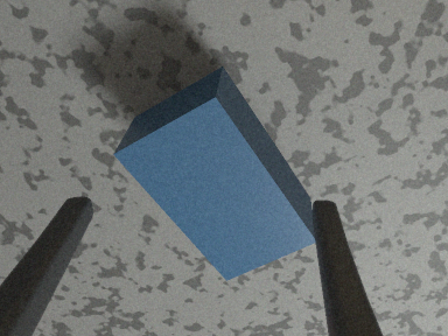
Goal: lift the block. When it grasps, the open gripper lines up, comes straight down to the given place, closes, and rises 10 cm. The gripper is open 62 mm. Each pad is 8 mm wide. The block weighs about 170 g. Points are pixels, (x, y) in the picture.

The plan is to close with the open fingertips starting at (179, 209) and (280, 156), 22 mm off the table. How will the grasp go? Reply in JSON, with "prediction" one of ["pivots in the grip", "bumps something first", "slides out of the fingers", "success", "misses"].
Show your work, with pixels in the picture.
Way in: clear.
The fingers overlap it by 15 mm from their tips.
Width at the pads: 54 mm
Once gripped, the pads press on it head-on.
Weight: about 170 g
Center of mass: (224, 179), 2 mm horizontally from the middle of where it's gripped
The pads can hold that.
Answer: {"prediction": "success"}
